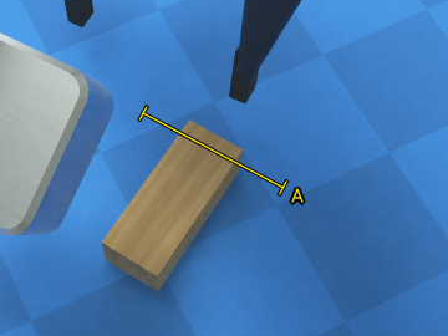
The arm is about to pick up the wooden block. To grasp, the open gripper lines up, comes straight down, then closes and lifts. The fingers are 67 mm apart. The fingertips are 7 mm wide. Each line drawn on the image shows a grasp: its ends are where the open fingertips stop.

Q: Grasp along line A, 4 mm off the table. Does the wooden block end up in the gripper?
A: Yes
